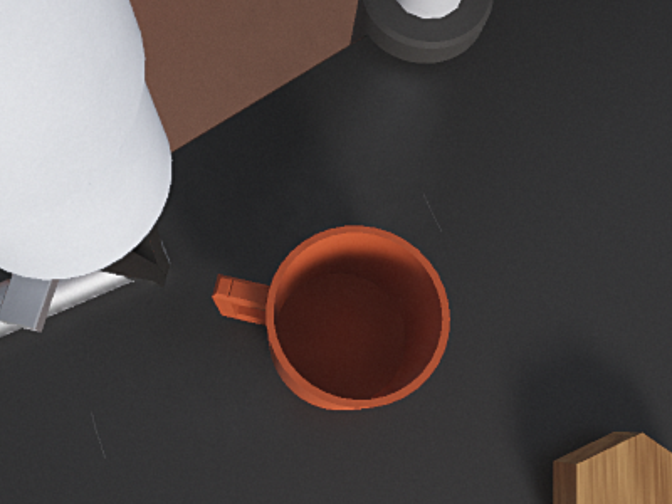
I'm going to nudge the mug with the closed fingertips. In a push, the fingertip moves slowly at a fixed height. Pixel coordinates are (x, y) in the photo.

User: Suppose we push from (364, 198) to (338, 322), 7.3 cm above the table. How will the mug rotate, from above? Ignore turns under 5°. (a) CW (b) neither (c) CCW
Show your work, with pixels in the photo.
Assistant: In the photo, it goes mostly down.
The center of mass is at (335, 326). Projected to the push's height, it's at (342, 316).
The push's line passes through the center of mass.
Pushing down, through the center of mass, slides it with almost no turn.
Answer: b
